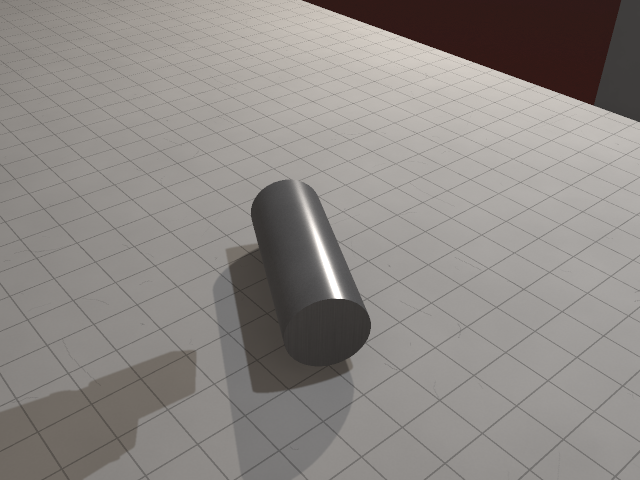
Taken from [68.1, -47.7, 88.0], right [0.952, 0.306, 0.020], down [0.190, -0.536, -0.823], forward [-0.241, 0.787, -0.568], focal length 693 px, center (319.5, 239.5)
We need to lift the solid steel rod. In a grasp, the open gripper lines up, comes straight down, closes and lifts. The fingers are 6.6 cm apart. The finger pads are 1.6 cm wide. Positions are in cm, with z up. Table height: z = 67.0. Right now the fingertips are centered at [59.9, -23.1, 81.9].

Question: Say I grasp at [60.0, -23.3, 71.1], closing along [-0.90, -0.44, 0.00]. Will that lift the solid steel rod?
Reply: No
